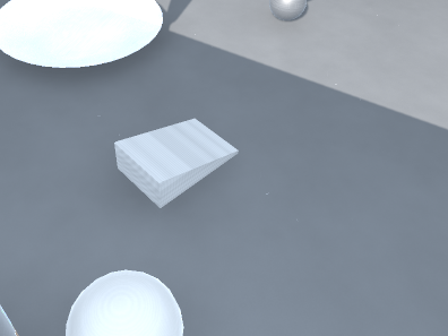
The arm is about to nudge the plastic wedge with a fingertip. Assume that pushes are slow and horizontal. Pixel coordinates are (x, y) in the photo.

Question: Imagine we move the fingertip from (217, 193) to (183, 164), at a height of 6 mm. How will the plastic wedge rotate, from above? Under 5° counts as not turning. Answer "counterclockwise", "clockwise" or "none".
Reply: counterclockwise
